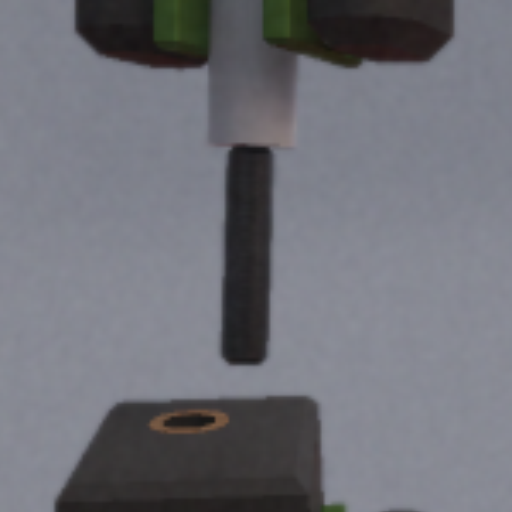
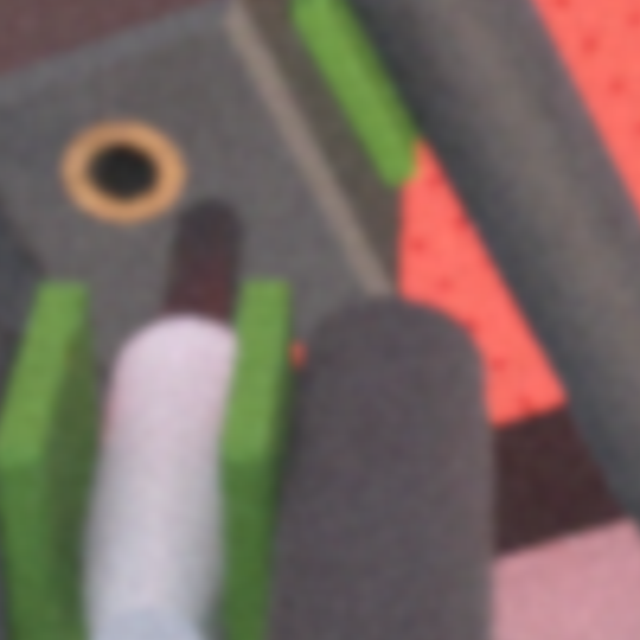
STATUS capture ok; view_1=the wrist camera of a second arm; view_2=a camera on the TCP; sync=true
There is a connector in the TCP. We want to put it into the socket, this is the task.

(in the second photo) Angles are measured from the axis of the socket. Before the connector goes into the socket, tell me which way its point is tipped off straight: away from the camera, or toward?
Away
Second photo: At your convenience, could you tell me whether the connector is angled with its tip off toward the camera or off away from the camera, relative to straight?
Away
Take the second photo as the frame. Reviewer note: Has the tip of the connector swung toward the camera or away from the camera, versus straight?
The tip has swung 10° away from the camera.
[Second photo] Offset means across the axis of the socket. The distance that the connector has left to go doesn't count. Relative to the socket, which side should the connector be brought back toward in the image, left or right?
Left
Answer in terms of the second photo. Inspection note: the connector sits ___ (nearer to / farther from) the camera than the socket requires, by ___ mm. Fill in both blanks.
Nearer to, 1.0 mm
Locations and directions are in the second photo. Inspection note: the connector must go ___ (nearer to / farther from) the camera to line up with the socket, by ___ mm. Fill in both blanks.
Farther from, 1.0 mm
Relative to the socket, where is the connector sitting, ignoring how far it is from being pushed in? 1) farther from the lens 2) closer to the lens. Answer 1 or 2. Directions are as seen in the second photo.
2
